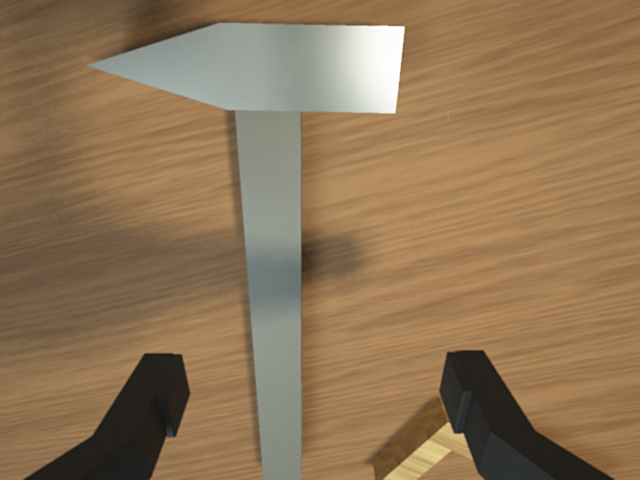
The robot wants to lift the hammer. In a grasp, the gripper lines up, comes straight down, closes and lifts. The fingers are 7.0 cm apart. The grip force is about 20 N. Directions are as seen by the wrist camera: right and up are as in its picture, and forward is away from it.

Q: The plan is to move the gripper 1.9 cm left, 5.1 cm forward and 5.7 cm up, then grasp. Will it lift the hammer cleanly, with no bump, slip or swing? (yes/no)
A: yes

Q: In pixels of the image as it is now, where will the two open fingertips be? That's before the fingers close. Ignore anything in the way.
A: (182, 188) and (356, 188)
